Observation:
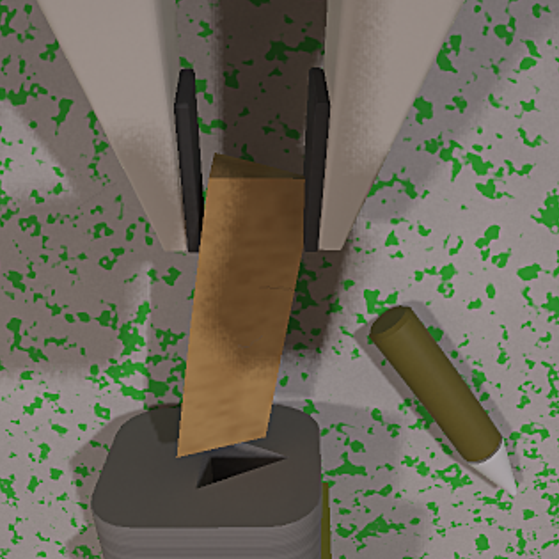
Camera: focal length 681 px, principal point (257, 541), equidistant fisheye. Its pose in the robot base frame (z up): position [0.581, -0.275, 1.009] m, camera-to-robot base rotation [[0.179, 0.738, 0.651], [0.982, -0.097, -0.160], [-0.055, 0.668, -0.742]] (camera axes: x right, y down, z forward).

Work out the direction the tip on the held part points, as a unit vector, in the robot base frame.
[0.94, -0.33, -0.03]

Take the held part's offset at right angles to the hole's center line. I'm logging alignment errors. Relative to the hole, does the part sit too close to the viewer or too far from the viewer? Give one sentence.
It sits too far from the viewer.

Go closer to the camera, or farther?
Closer.

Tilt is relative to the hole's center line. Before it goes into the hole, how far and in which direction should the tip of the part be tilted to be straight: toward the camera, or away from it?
4° toward the camera

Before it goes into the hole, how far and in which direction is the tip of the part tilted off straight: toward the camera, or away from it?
4° away from the camera

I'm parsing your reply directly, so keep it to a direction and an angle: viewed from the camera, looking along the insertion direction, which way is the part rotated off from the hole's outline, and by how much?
counterclockwise 4°

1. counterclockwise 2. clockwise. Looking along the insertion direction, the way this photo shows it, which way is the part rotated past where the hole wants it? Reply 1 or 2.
1

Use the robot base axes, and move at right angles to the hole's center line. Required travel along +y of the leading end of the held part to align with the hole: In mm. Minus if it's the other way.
4.7

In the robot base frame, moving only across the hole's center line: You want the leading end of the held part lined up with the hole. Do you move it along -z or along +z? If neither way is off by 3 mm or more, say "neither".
+z

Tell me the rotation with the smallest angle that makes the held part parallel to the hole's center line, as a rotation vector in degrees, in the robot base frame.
[0, -2, 12]

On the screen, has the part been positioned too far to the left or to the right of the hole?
It has been positioned too far to the left.

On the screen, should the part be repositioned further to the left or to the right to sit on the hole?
It should be repositioned further to the right.
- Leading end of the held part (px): (209, 430)
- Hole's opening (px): (231, 458)
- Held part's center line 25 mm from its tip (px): (223, 327)
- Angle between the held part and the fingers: 24°
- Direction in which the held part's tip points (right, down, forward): [-0.15, 0.71, 0.69]
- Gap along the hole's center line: 4.7 mm
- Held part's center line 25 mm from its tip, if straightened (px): (198, 324)
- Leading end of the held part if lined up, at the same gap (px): (229, 439)
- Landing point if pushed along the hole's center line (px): (211, 448)
